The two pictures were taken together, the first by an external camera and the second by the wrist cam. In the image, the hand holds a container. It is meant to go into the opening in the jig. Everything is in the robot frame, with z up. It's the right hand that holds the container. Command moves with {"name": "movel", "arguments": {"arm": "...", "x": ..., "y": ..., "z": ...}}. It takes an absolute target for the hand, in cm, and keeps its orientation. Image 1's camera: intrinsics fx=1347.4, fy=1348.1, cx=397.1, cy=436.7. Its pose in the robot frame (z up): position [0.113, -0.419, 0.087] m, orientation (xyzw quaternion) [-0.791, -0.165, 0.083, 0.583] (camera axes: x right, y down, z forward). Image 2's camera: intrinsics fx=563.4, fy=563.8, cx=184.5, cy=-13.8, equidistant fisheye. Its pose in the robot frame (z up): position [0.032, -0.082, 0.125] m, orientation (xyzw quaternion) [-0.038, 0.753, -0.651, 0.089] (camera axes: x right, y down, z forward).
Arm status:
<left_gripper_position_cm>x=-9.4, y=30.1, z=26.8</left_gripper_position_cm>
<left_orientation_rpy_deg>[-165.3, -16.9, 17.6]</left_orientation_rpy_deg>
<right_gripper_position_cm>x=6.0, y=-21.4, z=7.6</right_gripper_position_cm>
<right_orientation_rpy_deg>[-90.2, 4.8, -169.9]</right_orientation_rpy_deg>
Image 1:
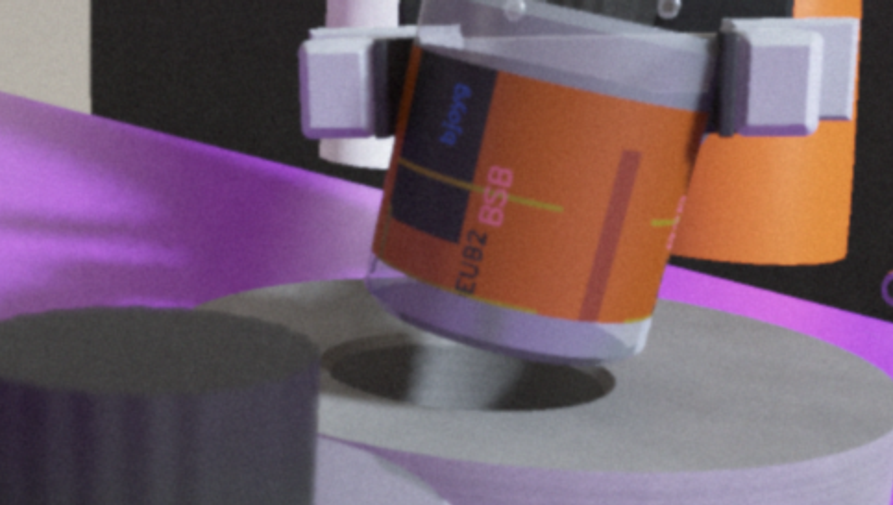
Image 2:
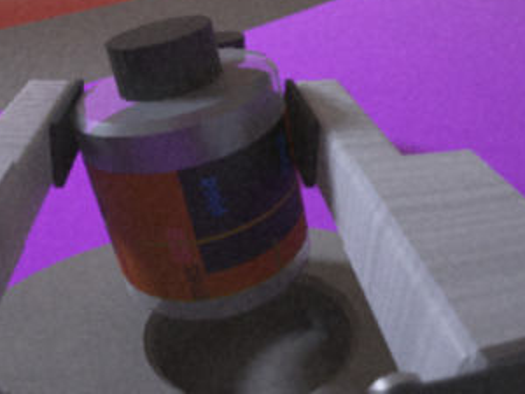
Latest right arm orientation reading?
[-90.2, 4.8, -169.9]

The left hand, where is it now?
x=-9.4, y=30.1, z=26.8
